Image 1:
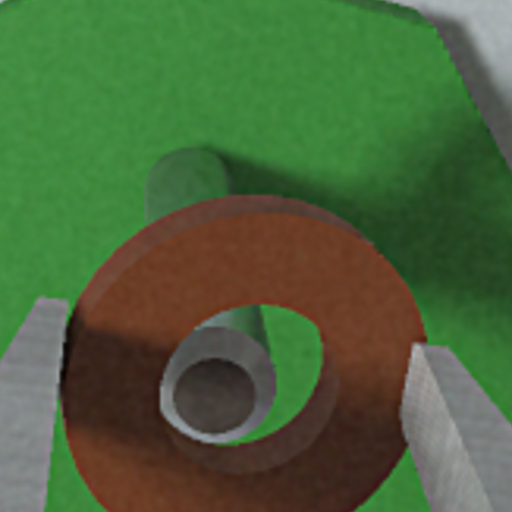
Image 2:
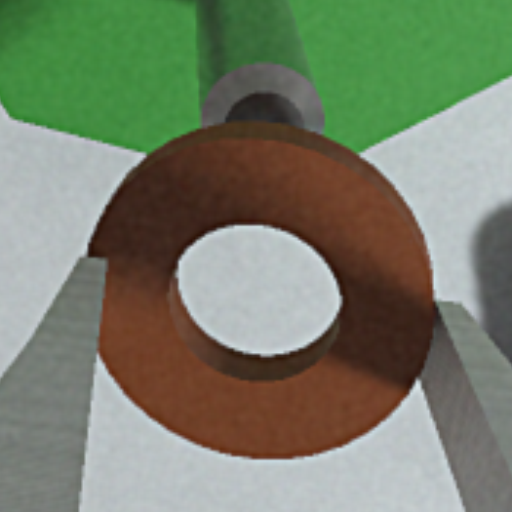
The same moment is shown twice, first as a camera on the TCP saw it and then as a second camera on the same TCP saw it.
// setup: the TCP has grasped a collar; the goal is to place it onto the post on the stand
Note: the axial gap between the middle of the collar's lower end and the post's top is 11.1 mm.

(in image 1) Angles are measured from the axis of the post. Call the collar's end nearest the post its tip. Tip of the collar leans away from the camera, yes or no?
No

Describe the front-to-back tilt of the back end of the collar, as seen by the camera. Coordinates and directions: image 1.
Leaning away from the camera

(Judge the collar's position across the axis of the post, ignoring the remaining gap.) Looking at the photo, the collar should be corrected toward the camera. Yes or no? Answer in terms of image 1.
No

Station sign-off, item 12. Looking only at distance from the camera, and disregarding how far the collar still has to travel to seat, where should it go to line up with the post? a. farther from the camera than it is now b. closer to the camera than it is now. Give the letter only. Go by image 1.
a

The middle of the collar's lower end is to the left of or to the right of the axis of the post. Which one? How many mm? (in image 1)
2.2 mm right

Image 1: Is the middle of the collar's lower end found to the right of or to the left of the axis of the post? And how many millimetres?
2.2 mm right

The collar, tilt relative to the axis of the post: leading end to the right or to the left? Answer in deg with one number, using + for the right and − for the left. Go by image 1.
-10

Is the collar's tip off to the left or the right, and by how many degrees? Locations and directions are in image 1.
The left, 10°

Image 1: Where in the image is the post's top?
(214, 396)

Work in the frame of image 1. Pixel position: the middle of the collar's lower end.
(236, 364)

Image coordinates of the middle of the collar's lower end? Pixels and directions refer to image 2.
(259, 280)

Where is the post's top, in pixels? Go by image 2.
(263, 130)

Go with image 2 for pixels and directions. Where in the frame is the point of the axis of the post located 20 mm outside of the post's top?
(282, 233)

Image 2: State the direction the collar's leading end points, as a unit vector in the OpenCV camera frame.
[0.18, -0.25, 0.95]

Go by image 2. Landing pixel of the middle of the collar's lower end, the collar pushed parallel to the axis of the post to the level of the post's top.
(251, 219)

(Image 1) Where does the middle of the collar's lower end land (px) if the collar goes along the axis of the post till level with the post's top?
(226, 302)

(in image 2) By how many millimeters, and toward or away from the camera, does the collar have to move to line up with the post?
8.5 mm toward the camera.
